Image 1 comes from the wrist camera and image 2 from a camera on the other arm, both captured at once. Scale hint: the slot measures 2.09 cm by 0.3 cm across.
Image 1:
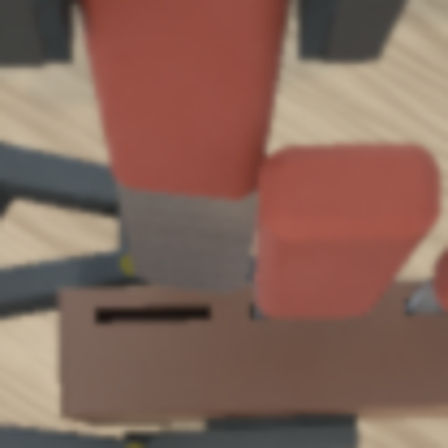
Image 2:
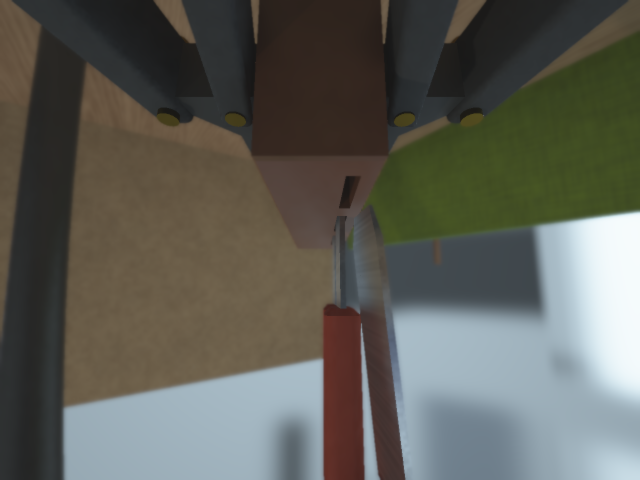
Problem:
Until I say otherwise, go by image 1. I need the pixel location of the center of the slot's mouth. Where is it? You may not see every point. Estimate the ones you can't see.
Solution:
(152, 313)
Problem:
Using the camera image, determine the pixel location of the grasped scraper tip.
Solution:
(191, 288)
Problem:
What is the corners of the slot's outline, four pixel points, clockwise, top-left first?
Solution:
(95, 307), (210, 304), (210, 320), (95, 323)
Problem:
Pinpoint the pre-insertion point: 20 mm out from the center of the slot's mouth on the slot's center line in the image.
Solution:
(143, 297)
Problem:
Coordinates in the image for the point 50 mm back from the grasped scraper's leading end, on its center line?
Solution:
(189, 200)
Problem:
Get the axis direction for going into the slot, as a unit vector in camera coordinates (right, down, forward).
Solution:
[0.01, 0.15, 0.99]
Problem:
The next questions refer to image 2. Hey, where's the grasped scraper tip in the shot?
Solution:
(362, 211)
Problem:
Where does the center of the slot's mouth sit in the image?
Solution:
(348, 194)
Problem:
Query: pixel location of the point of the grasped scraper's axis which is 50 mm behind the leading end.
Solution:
(387, 425)
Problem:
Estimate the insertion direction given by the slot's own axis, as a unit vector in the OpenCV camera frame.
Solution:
[0.00, -0.98, 0.19]
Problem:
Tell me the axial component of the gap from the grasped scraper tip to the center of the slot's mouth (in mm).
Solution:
2.0 mm
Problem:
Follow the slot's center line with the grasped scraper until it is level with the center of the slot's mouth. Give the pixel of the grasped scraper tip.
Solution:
(362, 204)
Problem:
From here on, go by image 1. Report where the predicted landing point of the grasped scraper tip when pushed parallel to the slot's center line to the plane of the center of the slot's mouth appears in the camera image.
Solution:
(191, 289)
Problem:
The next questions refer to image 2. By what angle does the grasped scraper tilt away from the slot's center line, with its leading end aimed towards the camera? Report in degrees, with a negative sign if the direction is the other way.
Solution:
+3
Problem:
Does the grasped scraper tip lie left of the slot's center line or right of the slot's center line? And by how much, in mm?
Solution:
Right, 3.3 mm
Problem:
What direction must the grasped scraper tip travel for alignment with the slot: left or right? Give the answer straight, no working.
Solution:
Left
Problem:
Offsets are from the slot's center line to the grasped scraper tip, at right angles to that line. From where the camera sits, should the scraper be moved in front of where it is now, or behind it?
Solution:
in front
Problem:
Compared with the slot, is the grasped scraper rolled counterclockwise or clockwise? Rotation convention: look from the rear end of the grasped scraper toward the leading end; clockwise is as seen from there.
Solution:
Clockwise
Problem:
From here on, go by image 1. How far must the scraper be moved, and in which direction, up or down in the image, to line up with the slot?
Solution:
4.5 mm down
